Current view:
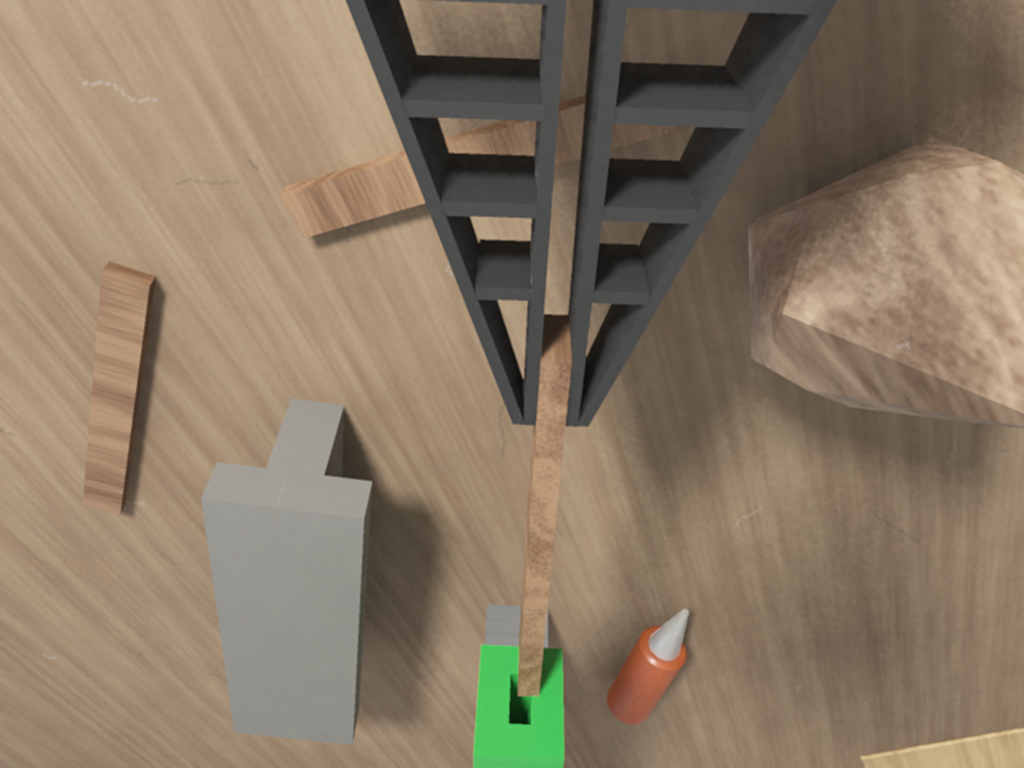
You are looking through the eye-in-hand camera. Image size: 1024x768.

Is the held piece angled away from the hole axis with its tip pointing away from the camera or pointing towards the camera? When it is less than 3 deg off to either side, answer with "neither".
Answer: neither
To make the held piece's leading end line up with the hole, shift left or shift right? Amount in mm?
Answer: 1 mm left
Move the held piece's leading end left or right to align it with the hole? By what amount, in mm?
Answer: 1 mm left
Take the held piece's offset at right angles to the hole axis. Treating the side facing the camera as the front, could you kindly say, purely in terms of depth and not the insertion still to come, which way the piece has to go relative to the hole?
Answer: Toward the front
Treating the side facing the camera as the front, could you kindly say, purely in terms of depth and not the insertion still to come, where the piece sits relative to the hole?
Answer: Behind it
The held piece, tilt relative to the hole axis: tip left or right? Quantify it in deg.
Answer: 0 deg
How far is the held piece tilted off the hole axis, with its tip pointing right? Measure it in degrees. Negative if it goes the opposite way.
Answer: 0
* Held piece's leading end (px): [528, 672]
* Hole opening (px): [520, 698]
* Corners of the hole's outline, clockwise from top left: [510, 673], [531, 674], [530, 725], [508, 724]
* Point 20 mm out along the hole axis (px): [524, 643]
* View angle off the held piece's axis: 31 deg
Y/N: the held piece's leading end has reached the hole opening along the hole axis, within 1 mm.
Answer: Yes
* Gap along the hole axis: 0 mm
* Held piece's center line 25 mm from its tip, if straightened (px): [533, 600]
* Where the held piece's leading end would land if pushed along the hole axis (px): [528, 672]
